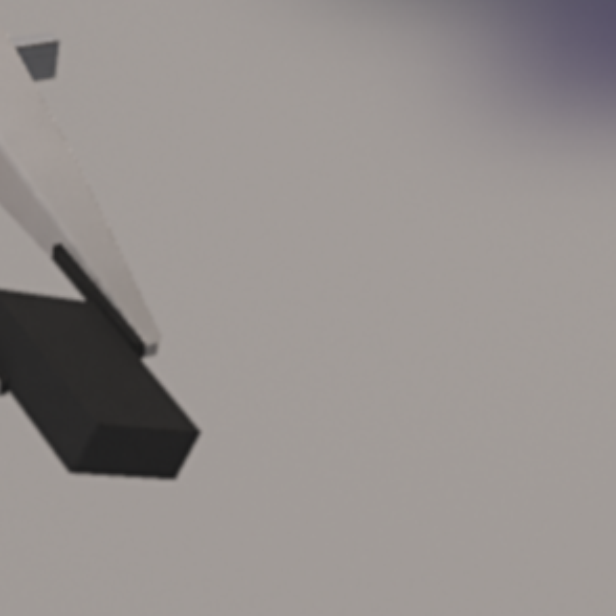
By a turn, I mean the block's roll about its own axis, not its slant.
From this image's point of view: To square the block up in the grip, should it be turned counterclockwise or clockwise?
Counterclockwise
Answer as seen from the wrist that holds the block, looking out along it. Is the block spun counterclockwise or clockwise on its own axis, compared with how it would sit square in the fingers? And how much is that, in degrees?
Counterclockwise, 23 deg
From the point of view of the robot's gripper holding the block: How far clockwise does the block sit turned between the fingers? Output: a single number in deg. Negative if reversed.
-23
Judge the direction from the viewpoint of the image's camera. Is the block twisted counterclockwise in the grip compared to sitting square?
No
